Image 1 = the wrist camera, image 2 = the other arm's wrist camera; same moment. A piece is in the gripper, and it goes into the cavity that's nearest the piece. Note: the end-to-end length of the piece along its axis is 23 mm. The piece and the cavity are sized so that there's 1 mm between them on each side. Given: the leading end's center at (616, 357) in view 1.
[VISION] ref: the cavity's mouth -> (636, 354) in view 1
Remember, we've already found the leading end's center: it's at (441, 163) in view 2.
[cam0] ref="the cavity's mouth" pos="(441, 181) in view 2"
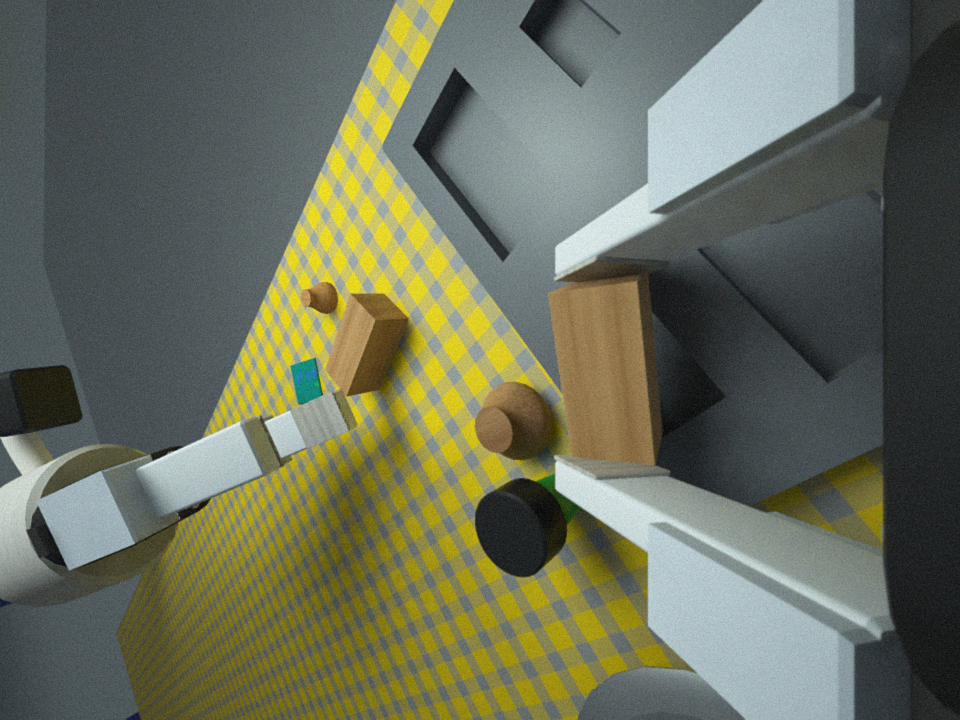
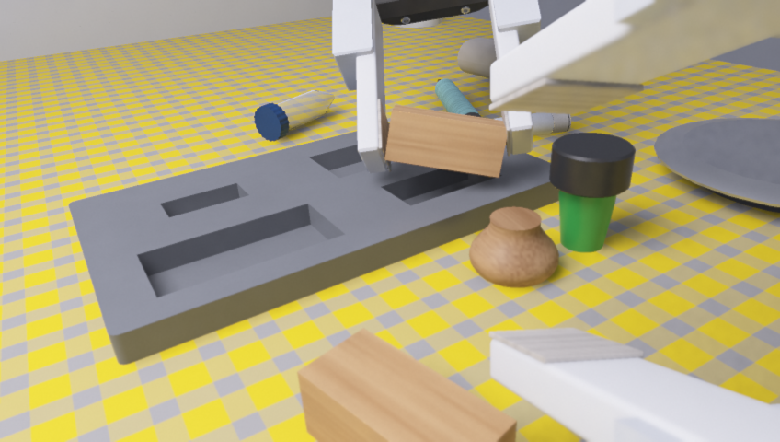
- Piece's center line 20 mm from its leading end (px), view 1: (604, 376)
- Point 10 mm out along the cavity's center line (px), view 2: (441, 162)
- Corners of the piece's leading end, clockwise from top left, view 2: (388, 150), (493, 166), (498, 177), (384, 160)
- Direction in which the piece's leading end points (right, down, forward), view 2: [-0.14, 0.94, 0.31]
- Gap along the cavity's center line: 10.9 mm
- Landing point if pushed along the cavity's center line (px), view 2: (441, 183)
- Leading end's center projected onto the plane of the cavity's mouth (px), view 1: (627, 354)
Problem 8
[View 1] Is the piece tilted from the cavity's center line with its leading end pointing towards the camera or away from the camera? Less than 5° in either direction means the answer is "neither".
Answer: Away
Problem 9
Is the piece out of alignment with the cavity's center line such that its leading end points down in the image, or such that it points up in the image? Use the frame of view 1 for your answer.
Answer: Up
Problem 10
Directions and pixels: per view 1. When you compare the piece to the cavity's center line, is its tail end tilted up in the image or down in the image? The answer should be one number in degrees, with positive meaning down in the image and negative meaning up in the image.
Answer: +12
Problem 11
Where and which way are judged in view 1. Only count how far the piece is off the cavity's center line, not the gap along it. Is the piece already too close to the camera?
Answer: No
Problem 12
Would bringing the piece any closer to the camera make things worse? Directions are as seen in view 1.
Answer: No
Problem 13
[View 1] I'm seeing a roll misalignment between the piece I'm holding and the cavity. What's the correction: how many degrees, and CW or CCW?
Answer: 37° CCW
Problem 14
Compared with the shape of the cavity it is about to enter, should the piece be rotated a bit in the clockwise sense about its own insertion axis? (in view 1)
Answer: No
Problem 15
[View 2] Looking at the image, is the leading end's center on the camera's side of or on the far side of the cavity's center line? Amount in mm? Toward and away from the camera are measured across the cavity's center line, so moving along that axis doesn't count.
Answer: Camera's side, 3.2 mm
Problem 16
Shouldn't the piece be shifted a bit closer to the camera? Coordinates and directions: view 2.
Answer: No
